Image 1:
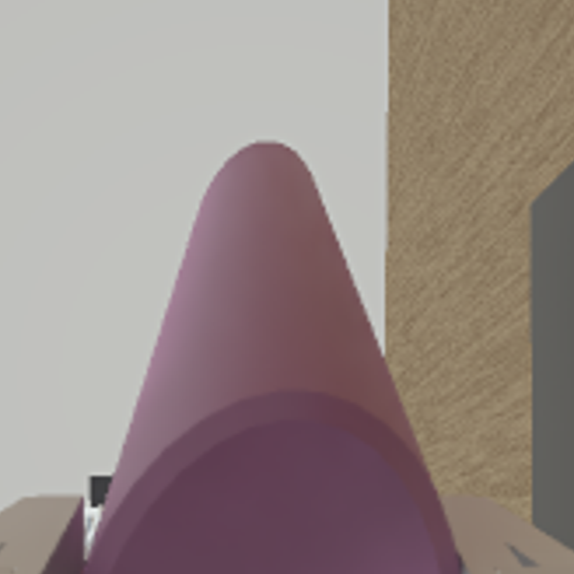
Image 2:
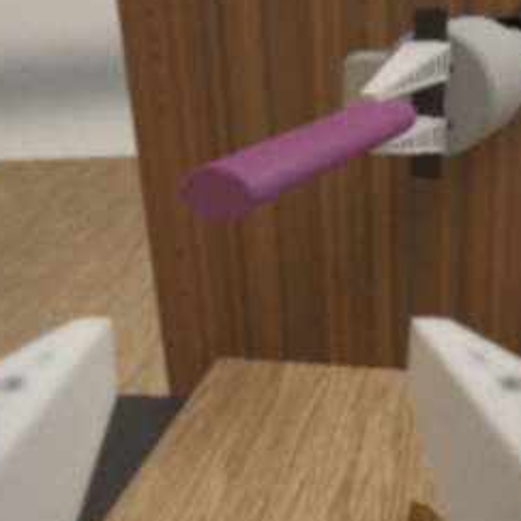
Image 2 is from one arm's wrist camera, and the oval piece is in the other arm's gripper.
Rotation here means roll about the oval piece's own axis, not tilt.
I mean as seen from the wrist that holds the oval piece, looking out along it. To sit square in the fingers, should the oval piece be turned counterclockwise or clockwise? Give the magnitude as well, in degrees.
10° counterclockwise
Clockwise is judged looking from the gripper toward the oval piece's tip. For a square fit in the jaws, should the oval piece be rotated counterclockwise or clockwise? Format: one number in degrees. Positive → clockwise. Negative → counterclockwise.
-10
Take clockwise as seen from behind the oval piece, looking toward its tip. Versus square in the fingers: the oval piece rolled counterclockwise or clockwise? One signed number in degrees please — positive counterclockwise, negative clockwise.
-10
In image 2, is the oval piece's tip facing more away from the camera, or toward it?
Toward
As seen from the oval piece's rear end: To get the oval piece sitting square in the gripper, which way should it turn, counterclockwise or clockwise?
Counterclockwise
